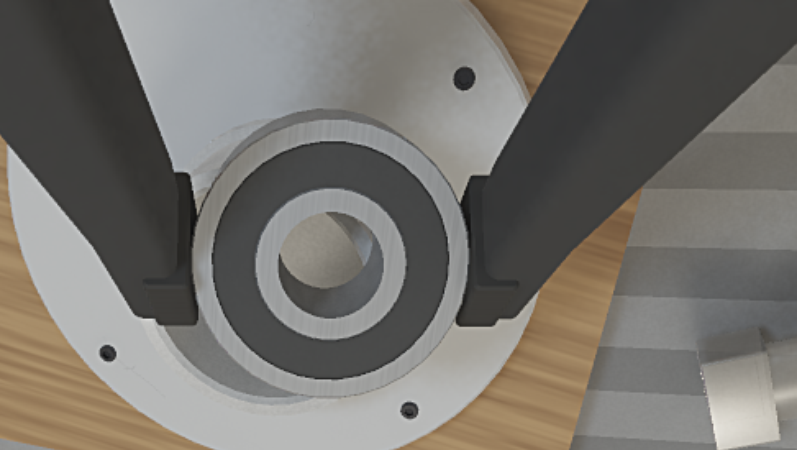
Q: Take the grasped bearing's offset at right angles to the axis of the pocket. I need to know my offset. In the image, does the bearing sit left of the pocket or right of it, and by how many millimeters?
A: Right of it, 15 mm
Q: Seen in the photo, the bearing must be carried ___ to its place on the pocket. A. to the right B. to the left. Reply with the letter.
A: B
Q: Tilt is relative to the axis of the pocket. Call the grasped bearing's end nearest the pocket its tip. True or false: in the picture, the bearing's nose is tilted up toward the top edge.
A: False
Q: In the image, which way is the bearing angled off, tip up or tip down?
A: Tip down
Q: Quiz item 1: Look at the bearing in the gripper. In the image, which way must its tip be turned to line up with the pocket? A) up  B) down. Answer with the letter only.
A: A
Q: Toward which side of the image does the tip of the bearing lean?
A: Left
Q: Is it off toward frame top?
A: Yes
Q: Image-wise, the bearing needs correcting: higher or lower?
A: Lower
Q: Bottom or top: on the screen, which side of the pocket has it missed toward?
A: top
